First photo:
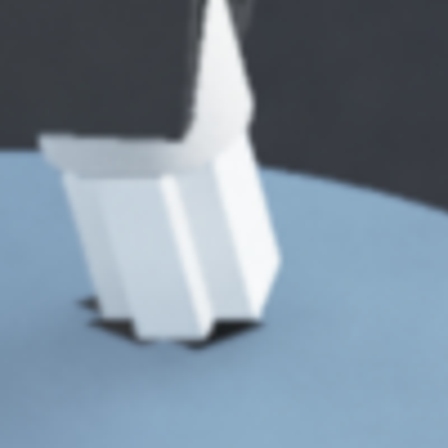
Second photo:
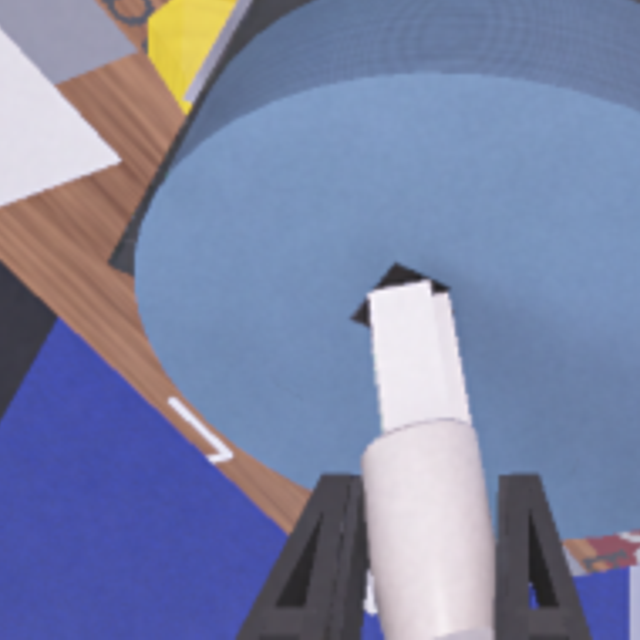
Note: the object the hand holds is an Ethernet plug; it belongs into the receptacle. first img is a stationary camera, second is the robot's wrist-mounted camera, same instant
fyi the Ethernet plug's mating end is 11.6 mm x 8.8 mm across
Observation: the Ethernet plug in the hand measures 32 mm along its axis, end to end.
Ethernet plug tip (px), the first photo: (191, 291)
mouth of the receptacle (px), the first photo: (169, 314)
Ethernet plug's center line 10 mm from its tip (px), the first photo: (162, 186)
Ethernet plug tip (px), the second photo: (399, 311)
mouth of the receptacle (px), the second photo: (399, 303)
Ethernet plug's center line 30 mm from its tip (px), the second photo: (442, 624)
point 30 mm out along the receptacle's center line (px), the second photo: (332, 590)
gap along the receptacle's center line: 2.2 mm
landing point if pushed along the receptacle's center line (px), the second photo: (403, 294)
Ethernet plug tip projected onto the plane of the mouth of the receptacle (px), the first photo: (190, 319)

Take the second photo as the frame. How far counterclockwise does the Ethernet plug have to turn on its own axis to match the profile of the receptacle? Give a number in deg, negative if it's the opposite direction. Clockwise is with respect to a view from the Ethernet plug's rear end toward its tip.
-27

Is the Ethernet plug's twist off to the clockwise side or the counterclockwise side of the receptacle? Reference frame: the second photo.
counterclockwise

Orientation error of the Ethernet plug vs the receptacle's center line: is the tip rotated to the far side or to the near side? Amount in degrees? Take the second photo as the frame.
near side, 6°

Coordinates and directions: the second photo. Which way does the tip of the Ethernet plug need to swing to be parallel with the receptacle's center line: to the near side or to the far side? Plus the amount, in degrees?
far side, 6°

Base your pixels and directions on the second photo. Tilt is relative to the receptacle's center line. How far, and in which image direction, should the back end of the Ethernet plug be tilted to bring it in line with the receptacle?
20° to the left

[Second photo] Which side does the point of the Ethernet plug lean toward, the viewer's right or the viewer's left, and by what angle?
The viewer's left, 20°

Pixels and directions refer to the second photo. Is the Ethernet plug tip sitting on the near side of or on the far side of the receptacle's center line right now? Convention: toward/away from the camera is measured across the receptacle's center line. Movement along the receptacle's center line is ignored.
near side

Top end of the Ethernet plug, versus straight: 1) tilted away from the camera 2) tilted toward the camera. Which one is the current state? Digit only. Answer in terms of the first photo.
2

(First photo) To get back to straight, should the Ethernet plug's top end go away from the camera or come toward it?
Away
